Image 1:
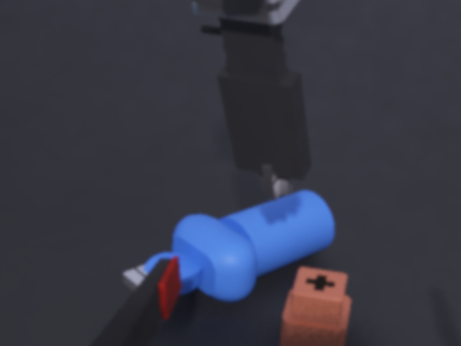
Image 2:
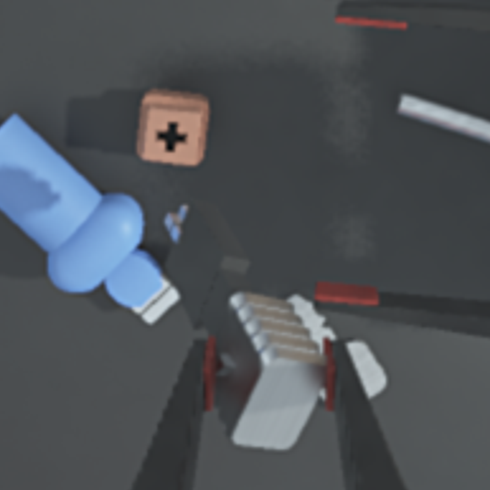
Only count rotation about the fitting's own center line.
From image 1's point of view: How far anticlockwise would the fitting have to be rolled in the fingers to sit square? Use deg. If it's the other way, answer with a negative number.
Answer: 24
